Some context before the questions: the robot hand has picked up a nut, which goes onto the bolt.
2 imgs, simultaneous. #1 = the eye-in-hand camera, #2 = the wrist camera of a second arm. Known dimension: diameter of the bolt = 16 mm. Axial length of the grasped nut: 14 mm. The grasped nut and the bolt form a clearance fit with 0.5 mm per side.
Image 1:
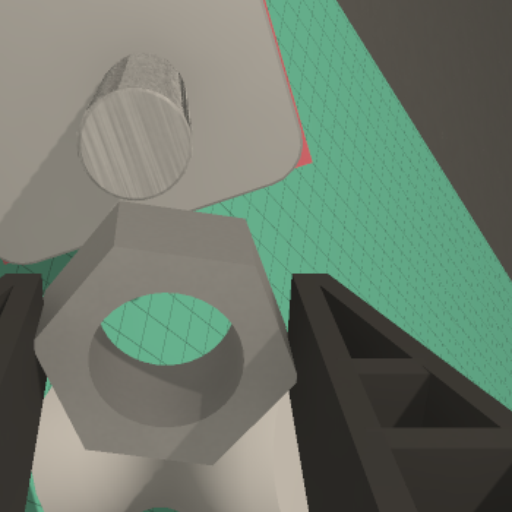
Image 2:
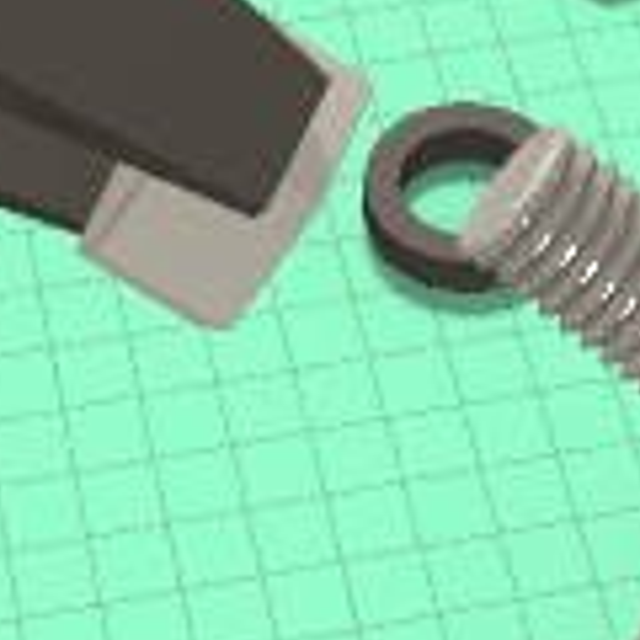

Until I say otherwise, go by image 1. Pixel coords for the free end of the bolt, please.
(134, 145)
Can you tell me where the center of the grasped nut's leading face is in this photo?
(166, 305)
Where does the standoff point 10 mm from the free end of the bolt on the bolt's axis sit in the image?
(132, 161)
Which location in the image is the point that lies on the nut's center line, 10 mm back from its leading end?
(166, 346)
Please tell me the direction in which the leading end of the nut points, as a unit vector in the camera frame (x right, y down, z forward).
[0.00, -0.43, 0.90]
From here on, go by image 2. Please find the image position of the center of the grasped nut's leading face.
(285, 209)
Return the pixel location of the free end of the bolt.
(507, 185)
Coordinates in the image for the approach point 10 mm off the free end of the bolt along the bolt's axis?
(425, 120)
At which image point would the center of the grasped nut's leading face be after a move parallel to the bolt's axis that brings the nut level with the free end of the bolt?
(428, 319)
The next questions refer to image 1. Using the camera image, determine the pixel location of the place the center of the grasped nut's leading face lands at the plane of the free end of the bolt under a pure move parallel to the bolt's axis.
(166, 262)
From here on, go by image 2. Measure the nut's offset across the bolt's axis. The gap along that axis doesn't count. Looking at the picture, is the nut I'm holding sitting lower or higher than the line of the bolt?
lower
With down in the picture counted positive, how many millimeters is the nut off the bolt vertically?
14.4 mm
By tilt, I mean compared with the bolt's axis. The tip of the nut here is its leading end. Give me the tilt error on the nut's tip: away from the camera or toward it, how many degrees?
Away from the camera, 2°
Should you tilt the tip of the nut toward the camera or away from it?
toward
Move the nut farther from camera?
Yes
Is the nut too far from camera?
No
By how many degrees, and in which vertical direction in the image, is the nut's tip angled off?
6° up
